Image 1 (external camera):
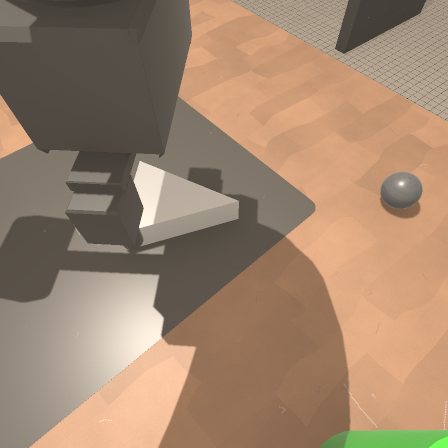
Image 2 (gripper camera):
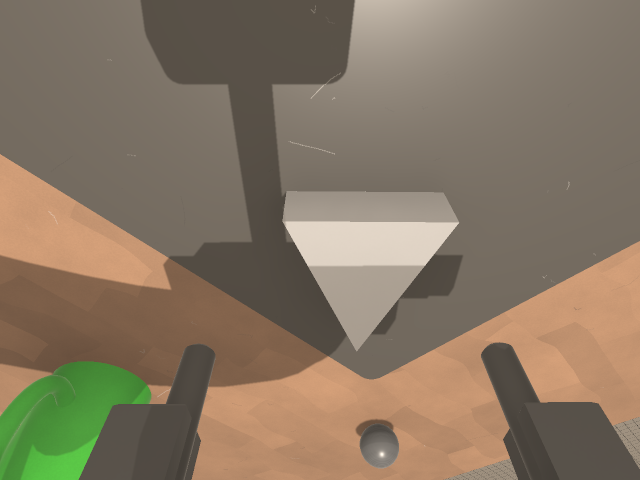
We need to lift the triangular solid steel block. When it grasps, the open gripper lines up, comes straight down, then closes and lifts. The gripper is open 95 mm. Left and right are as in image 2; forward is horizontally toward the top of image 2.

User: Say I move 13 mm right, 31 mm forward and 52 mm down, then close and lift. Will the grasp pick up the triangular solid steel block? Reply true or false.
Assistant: false

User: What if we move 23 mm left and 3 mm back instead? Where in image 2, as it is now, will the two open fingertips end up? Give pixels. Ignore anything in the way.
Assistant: (154, 356) and (414, 355)

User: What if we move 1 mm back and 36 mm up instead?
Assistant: (190, 458) and (521, 456)

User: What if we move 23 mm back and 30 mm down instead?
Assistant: (239, 327) and (445, 326)

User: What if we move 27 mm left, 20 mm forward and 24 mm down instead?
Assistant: (149, 263) and (400, 262)

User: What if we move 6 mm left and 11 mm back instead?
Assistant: (206, 369) and (457, 368)

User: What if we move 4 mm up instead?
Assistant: (213, 361) and (484, 360)

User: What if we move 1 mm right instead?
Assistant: (219, 351) and (482, 349)
